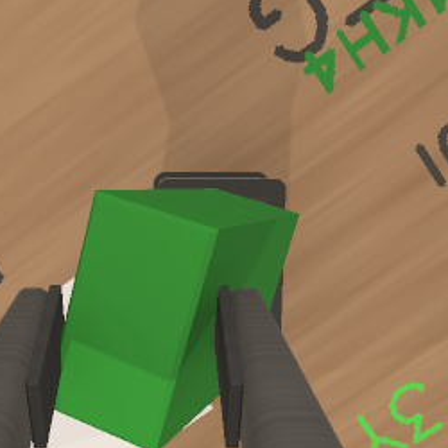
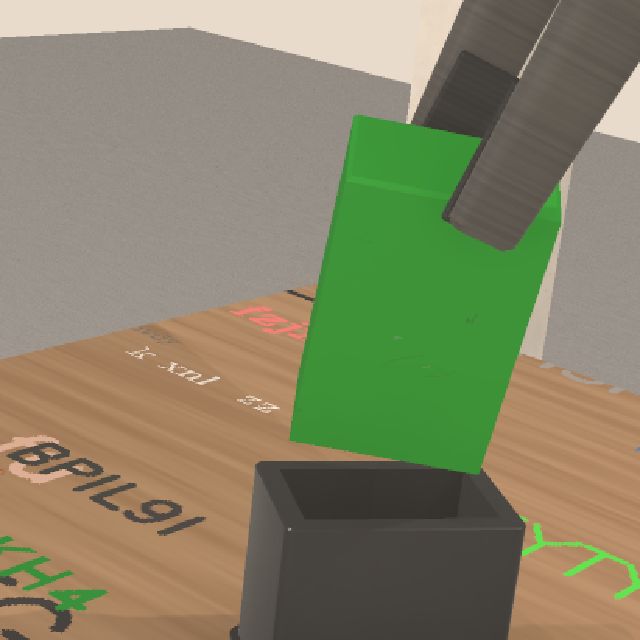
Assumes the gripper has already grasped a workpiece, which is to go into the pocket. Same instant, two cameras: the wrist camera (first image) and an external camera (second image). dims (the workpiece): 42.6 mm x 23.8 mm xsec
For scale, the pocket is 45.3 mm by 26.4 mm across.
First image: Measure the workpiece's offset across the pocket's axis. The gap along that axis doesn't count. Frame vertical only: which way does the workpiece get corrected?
Toward the bottom
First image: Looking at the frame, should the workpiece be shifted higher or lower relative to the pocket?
Lower
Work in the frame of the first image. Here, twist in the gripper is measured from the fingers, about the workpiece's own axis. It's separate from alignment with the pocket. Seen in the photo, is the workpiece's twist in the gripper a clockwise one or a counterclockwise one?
It's a clockwise twist.
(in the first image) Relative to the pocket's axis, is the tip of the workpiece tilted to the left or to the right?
right
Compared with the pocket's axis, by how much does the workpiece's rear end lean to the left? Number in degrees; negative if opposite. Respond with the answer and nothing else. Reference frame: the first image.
22
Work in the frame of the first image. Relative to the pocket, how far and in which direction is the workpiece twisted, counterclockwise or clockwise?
It's twisted 15° clockwise.
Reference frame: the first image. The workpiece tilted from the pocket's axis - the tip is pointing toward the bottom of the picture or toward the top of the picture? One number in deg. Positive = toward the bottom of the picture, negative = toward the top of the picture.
1
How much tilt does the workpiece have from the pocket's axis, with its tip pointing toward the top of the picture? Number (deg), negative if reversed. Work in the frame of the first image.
-1
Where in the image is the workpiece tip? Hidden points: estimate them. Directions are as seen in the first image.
(235, 276)
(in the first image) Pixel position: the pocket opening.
(220, 275)
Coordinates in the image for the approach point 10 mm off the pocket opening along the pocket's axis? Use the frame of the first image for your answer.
(223, 280)
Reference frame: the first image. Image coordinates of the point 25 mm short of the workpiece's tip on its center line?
(206, 289)
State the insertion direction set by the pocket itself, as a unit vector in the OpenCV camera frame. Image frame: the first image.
[0.00, -0.19, 0.98]
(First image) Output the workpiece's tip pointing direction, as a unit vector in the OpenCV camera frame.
[0.37, -0.15, 0.92]
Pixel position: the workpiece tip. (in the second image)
(386, 424)
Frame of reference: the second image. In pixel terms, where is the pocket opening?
(388, 493)
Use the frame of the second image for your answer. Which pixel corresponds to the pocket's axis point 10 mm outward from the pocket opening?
(393, 453)
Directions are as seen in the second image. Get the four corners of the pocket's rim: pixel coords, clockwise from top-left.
(279, 469), (464, 469), (500, 517), (305, 519)
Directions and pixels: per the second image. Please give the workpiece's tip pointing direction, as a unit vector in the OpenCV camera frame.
[-0.18, 0.75, 0.63]
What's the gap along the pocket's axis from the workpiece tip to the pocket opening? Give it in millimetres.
16.0 mm
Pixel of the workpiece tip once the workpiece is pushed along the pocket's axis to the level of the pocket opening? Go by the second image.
(377, 488)
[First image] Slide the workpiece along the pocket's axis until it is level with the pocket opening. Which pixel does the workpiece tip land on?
(229, 268)
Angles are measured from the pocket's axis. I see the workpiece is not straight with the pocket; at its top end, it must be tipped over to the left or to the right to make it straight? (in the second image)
It must be tipped to the left.
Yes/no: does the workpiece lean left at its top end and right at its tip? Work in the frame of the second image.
no
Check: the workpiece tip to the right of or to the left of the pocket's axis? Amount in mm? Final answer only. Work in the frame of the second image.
2.5 mm left
